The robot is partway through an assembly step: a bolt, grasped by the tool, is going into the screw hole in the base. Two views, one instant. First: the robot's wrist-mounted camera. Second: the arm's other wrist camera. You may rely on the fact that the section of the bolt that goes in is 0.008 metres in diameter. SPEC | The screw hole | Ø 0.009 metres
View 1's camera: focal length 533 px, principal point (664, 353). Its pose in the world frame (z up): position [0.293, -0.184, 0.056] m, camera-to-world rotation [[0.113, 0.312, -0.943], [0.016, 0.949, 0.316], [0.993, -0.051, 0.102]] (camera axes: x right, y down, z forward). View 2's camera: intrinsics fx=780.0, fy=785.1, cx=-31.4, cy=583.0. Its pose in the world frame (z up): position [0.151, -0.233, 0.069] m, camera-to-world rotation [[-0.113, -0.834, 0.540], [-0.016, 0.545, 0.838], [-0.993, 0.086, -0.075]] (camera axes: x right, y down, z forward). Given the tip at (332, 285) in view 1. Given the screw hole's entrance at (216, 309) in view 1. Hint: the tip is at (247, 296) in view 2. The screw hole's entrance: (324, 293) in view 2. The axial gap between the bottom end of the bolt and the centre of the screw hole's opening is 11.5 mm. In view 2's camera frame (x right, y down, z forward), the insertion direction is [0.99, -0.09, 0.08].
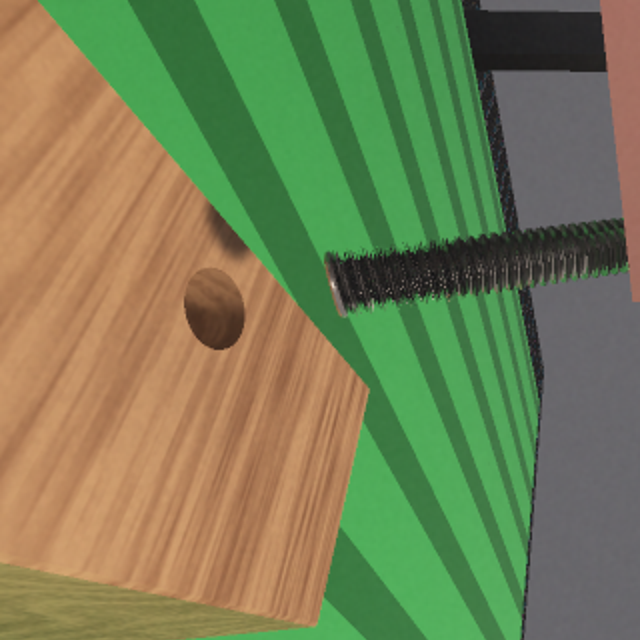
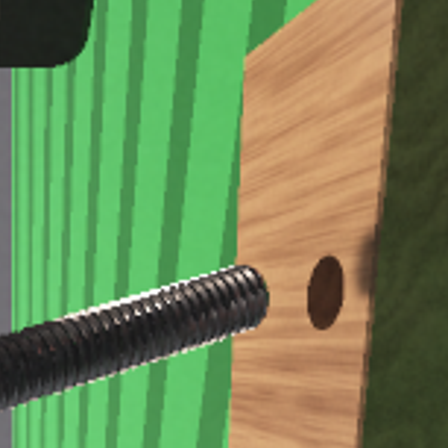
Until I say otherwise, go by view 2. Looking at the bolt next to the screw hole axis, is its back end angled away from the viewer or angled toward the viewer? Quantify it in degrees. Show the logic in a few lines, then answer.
If it were straight, the bolt would be seen about 66° from end-on
It's seen about 48° from end-on
Its back end leans 66 - 48 = 18° toward the viewer, so its tip points away from the viewer
Answer: 18 deg toward
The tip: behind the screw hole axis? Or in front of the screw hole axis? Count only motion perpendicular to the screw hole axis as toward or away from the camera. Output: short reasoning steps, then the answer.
View 2: tip at (247, 296), screw hole at (324, 293)
View 1: tip at (332, 285), screw hole at (216, 309)
Let g be the gap along the axis, d the offset away from view 2's camera, and s the offset downward in view 2
s ≈ -0.2 mm
In view 2 it looks 8.7 mm out along the axis: 0.88 g + 0.48 d = 8.7
In view 1 it looks 10.4 mm out along the axis: 0.83 g - 0.36 d + 0.43 s = 10.4
Solving: g = 11.4 mm, d = -2.8 mm
Answer: In front
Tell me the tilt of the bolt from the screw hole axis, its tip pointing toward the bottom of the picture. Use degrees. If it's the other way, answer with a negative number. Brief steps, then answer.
Tip at (247, 296)
30 mm back along its center line: (39, 361)
If it were straight, that would be at (6, 311)
The difference has a component of 49.8 px toward the bottom of the picture
At about 9.09 px/mm, that's 49.8 / 9.09 = 5.5 mm
Its back end leans asin(5.5 / 30) = 11° that way, so its tip points toward the top of the picture
Answer: -11
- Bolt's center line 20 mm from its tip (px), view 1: (508, 261)
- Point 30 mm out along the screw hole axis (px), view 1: (497, 297)
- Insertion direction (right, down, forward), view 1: [-0.99, 0.05, -0.10]
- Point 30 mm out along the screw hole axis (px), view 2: (94, 307)
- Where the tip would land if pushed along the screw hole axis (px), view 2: (336, 291)
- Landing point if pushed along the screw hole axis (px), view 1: (224, 289)
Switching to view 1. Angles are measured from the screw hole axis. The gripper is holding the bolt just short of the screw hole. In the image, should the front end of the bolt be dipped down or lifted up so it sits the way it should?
up
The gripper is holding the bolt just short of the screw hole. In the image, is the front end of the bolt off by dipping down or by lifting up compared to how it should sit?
down
